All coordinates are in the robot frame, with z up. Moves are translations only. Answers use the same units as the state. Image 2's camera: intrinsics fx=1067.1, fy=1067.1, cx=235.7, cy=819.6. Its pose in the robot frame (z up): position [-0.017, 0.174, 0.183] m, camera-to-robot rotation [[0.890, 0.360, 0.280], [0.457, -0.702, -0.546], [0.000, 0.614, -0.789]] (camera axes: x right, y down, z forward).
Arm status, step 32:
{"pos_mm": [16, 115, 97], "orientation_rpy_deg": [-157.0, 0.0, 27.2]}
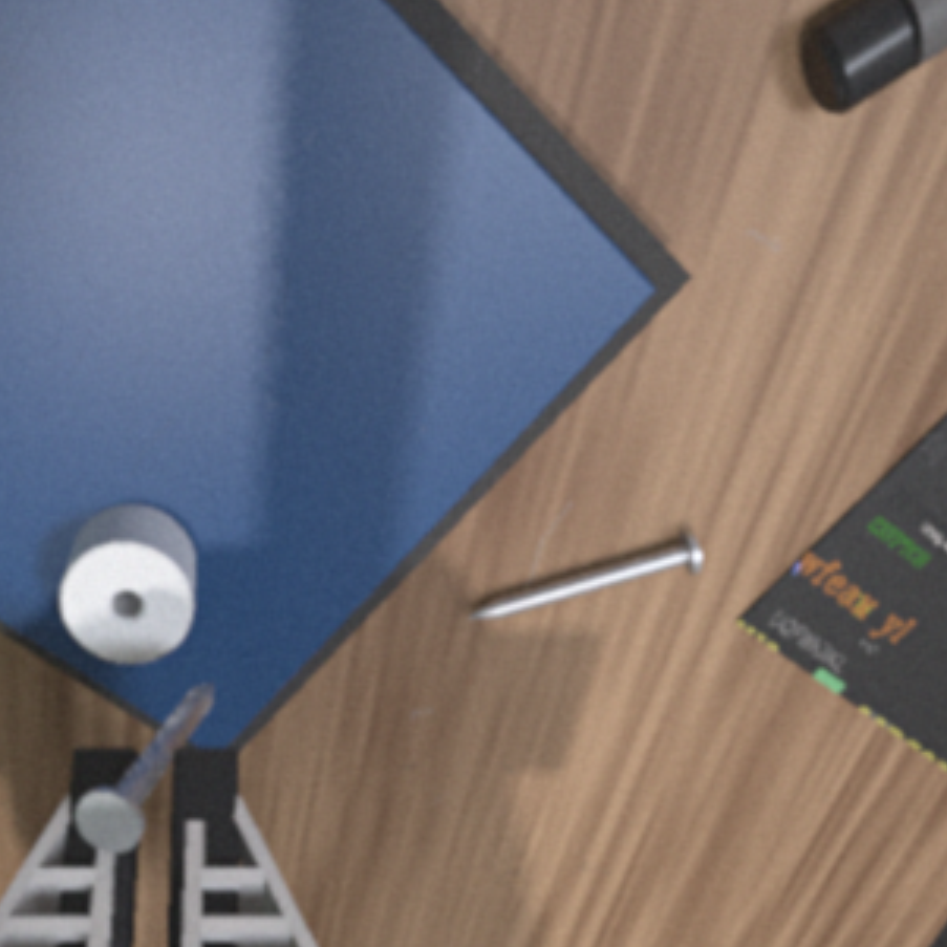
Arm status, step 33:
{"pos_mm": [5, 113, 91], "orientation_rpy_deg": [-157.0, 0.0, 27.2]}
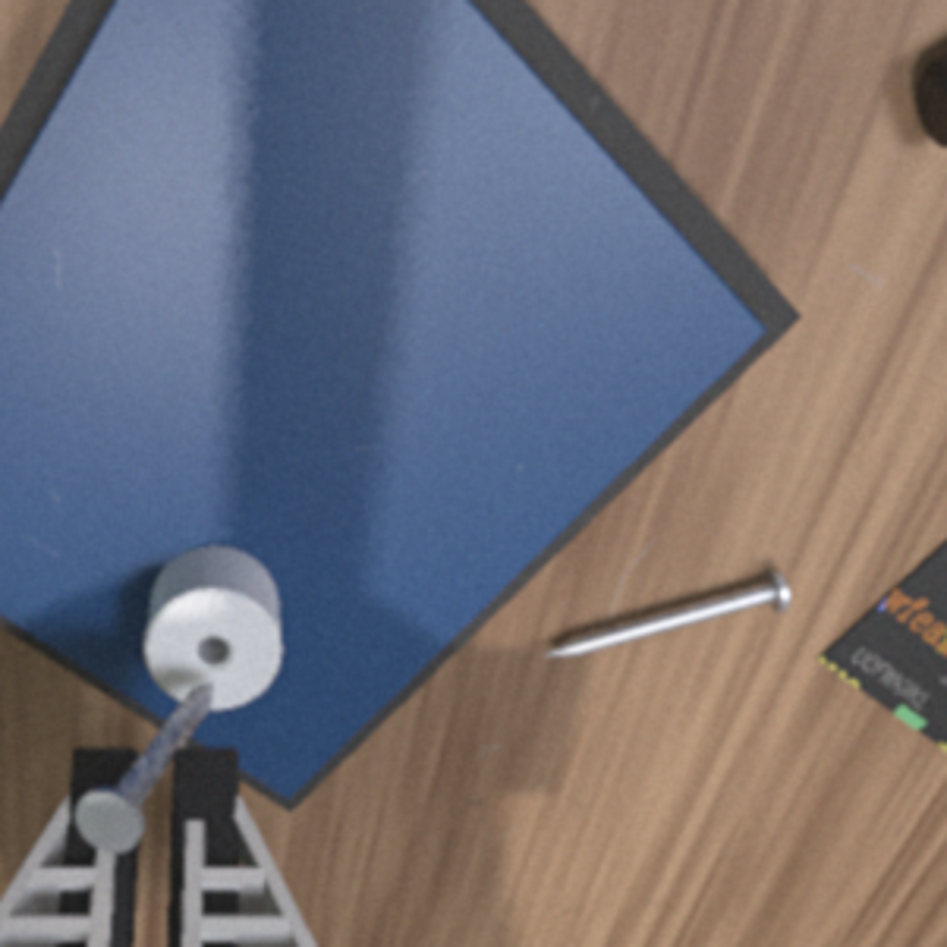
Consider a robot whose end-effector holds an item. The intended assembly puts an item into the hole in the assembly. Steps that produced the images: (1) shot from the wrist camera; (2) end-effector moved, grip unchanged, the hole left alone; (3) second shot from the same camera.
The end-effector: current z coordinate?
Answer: 91 mm
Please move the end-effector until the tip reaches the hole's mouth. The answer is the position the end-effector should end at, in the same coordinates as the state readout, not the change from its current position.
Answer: [4, 116, 89]
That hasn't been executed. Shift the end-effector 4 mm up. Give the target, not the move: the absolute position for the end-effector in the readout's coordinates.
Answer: [5, 113, 95]
